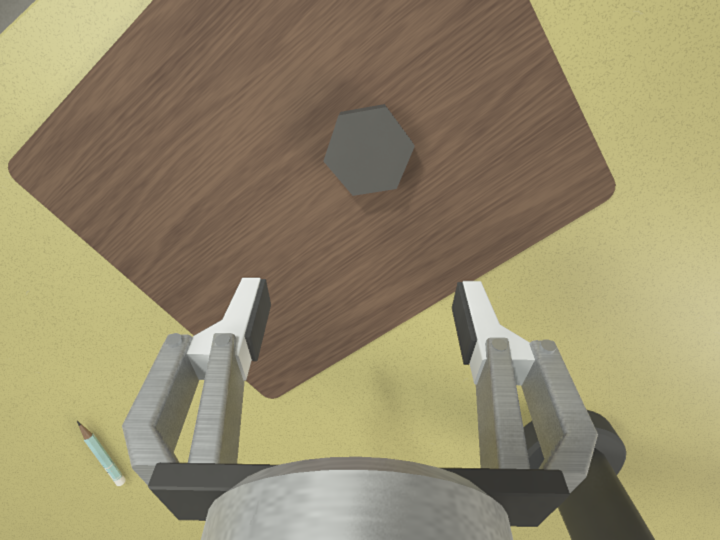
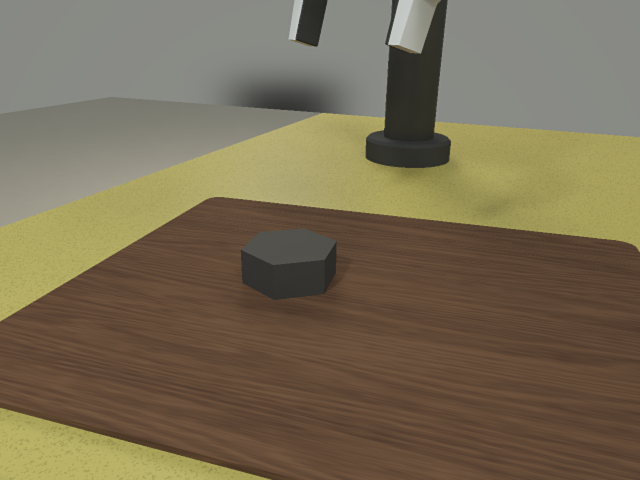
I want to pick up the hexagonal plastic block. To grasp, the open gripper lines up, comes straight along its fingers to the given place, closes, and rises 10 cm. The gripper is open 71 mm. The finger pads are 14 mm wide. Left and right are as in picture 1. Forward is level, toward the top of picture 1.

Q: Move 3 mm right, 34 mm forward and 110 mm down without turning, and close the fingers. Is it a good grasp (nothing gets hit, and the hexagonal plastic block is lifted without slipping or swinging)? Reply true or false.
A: true

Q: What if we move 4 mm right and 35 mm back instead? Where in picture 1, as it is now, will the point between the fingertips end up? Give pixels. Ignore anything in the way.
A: (370, 364)

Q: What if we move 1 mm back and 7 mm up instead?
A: (361, 305)

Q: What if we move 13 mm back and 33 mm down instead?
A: (361, 280)
